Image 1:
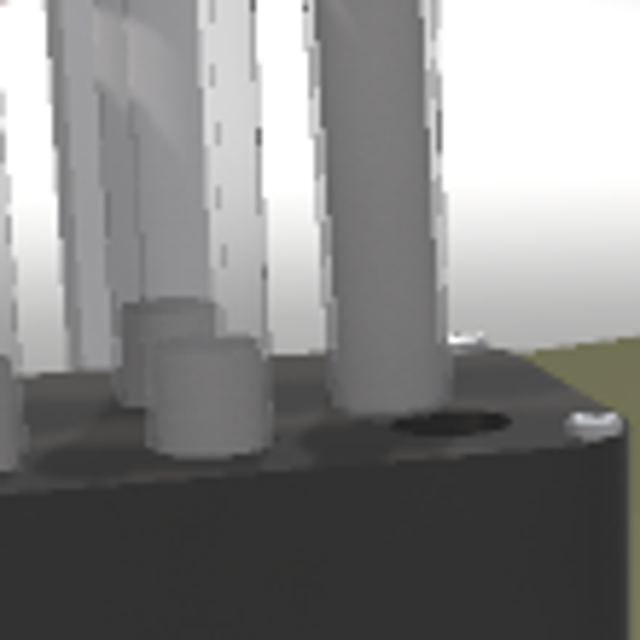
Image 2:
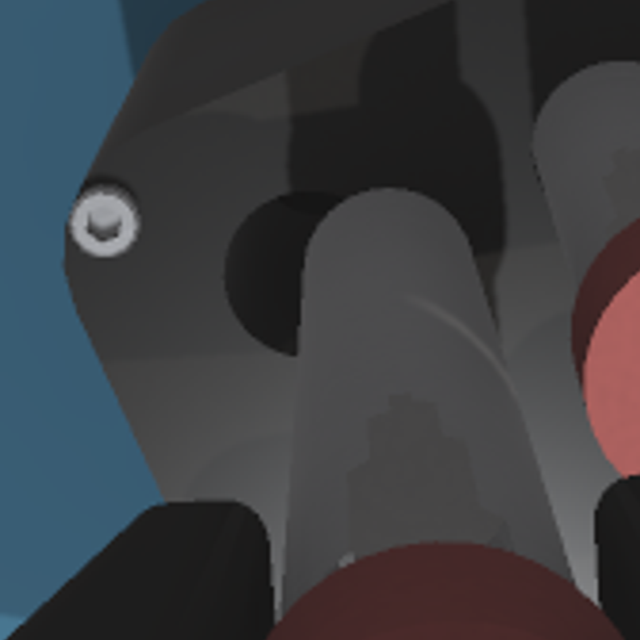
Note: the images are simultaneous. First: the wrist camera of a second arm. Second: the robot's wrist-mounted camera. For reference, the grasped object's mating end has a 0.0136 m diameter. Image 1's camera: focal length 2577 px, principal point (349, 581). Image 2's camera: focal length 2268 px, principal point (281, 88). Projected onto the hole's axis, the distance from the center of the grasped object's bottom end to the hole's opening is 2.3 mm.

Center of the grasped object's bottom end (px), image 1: (391, 404)
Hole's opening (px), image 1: (450, 423)
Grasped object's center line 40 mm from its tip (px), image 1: (370, 43)
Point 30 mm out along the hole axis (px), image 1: (443, 152)
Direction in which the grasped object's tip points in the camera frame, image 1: [0.06, 0.94, 0.34]
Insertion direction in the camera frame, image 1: [0.03, 0.96, 0.27]
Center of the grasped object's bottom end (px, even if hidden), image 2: (388, 270)
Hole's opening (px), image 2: (310, 275)
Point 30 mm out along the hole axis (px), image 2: (299, 399)
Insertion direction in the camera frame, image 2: [0.04, -0.20, 0.98]
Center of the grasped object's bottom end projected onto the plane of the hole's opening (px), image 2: (388, 262)
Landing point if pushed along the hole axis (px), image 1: (392, 424)
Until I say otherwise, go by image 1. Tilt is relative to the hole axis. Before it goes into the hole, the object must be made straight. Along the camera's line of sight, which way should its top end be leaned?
Away from the camera
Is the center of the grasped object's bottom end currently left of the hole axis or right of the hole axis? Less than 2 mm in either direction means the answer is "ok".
Left
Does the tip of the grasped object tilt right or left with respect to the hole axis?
Right
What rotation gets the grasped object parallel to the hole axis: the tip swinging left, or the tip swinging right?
Left
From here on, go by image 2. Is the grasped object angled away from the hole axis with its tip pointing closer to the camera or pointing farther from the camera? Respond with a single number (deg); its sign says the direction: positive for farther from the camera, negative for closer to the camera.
5
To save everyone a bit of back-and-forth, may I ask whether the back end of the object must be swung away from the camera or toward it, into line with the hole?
Away
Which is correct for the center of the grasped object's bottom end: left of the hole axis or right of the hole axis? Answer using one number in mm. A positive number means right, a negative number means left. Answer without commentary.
6.3
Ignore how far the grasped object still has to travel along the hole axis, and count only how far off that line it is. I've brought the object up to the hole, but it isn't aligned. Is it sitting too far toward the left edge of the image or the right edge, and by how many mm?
The right edge, 6.3 mm
